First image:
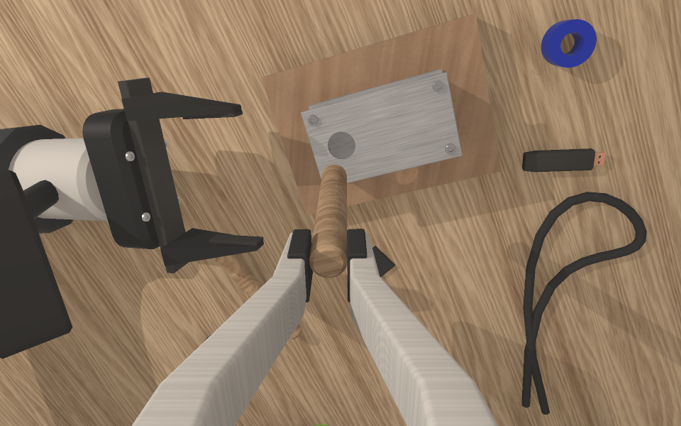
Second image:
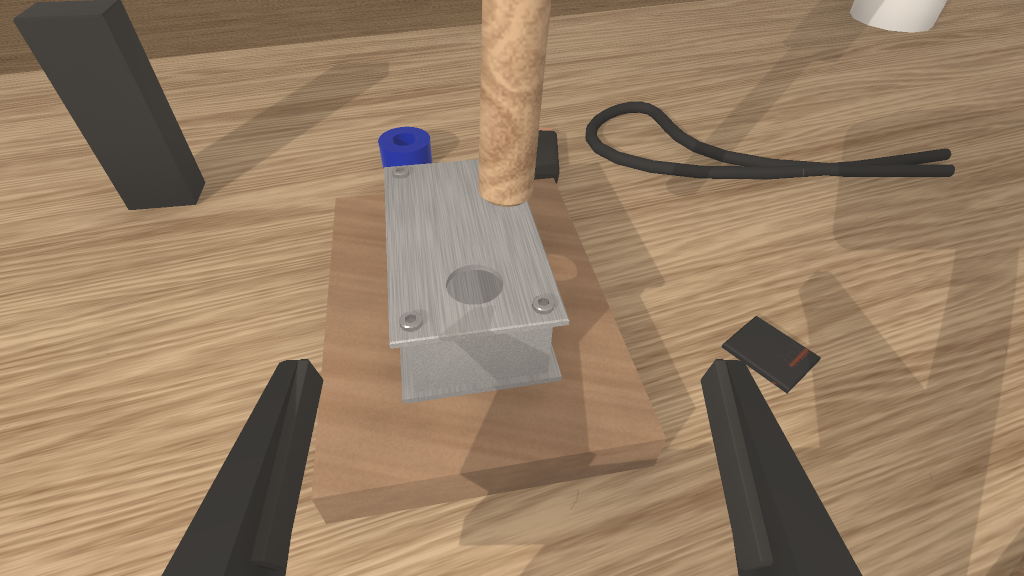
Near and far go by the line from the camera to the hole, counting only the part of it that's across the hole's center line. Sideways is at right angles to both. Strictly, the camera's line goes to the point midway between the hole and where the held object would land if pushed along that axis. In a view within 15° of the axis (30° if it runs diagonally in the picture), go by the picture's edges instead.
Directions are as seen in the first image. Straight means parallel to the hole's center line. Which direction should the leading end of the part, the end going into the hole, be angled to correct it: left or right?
right
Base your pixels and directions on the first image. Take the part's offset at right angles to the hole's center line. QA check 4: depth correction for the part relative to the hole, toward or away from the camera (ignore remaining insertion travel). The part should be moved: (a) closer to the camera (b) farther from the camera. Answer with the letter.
a
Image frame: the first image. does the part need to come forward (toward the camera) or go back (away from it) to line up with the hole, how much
forward, 8 mm
